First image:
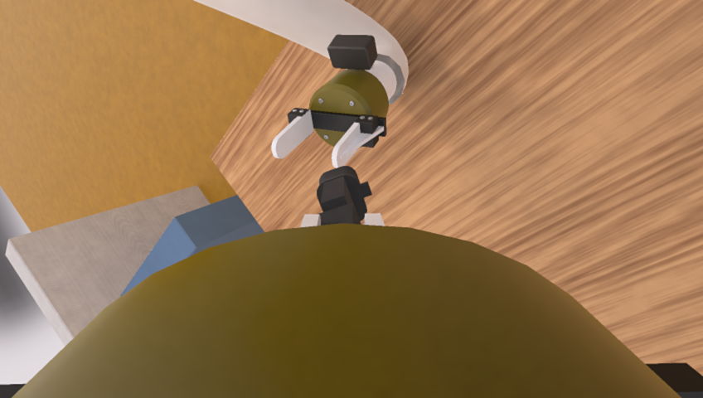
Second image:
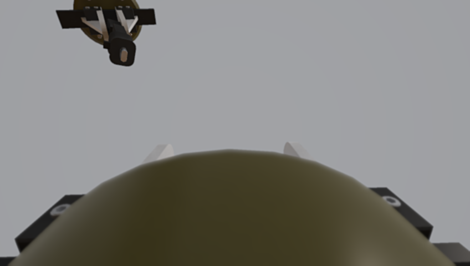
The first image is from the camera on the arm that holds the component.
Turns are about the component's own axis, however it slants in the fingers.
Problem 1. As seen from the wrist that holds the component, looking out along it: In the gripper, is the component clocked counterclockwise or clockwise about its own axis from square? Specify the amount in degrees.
Counterclockwise, 18.4 degrees
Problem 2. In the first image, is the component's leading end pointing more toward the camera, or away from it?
Away
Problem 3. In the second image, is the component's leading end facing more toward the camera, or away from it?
Toward
